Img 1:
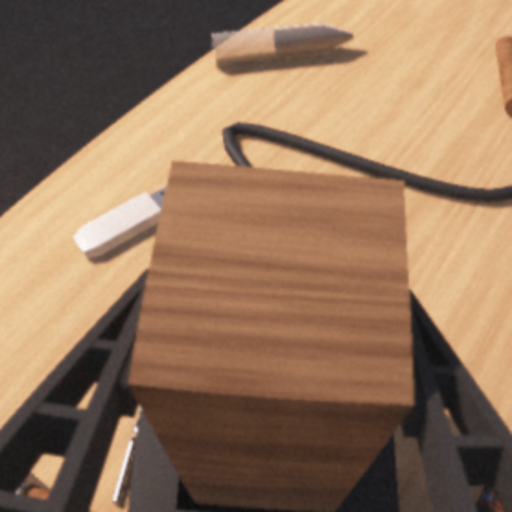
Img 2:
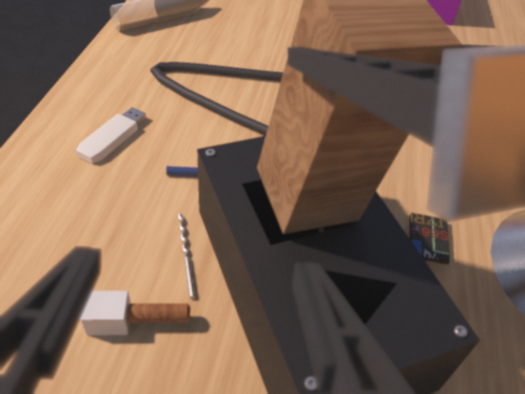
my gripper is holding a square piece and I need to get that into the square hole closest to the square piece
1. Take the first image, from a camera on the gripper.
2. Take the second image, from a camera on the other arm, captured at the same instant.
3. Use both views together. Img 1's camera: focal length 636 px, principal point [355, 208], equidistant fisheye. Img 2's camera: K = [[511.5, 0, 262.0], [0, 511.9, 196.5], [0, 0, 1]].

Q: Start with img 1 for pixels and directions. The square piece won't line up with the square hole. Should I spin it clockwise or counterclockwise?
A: Spin it 2° counterclockwise.
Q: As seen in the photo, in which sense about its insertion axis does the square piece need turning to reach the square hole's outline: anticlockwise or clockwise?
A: anticlockwise
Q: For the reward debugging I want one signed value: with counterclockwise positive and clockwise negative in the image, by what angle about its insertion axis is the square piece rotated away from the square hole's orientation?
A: -2°
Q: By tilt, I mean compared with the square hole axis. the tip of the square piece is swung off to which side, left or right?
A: left
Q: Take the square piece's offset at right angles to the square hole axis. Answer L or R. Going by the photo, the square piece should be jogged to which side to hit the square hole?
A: L
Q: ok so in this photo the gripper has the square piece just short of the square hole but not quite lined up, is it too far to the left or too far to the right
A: too far to the right
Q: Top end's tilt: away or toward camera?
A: toward
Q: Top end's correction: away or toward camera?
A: away
